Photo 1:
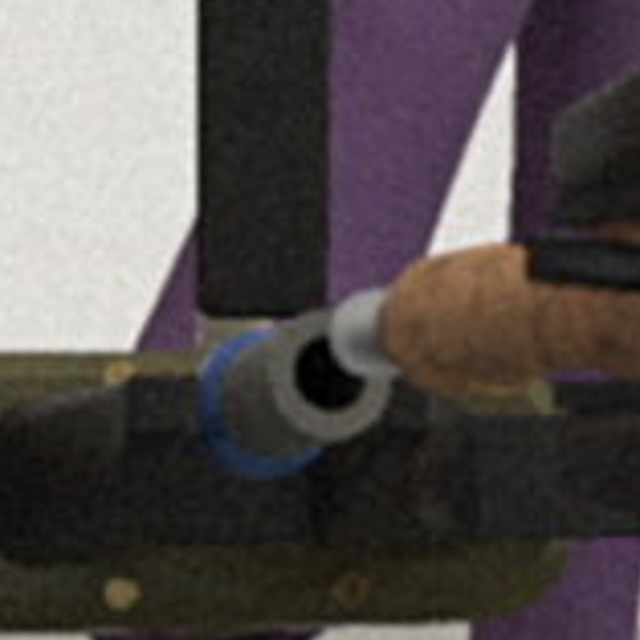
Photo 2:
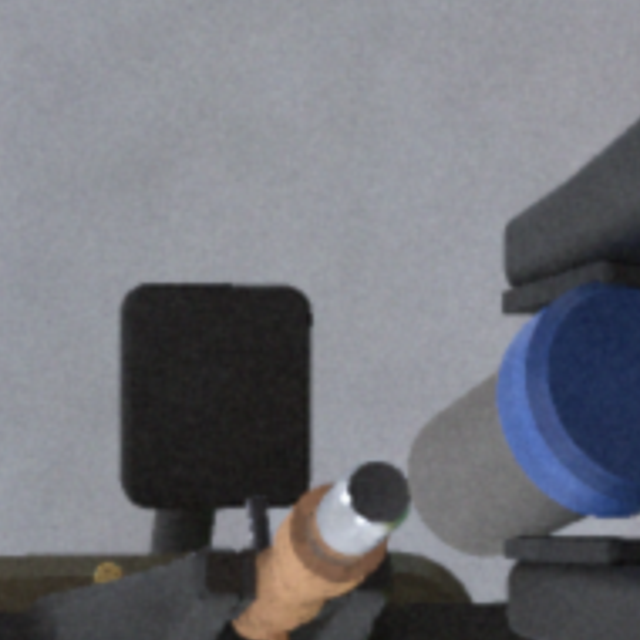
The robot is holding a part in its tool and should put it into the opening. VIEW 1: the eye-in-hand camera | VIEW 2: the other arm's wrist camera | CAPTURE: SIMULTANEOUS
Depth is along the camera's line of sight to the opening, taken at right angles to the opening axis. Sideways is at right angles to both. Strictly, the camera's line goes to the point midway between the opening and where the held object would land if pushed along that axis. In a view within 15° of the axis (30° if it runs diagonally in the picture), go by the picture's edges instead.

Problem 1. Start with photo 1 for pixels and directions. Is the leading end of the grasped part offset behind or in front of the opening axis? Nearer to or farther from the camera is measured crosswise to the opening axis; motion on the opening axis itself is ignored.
In front
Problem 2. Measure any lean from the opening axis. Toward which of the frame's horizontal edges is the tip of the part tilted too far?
Toward the top edge
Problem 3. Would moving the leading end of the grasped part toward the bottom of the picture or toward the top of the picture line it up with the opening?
Down
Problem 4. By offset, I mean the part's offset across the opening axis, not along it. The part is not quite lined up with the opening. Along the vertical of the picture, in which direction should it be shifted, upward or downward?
Downward
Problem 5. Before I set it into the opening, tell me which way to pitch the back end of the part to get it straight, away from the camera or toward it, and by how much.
Away from the camera by 3°
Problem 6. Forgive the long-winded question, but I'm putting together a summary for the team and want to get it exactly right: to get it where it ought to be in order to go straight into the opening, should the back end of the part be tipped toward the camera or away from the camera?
Away
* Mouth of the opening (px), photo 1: (330,373)
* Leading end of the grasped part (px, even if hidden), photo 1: (366,334)
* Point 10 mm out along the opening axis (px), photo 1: (364,358)
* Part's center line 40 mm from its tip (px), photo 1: (572,308)
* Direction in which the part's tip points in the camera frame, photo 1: [-0.33, 0.05, 0.94]
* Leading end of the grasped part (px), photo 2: (378,492)
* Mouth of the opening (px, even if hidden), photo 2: (479,480)
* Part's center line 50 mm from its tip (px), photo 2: (287,584)
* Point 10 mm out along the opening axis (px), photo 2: (433,507)
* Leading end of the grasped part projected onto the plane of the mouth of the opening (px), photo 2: (475,427)
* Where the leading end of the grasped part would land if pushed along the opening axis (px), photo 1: (287,373)
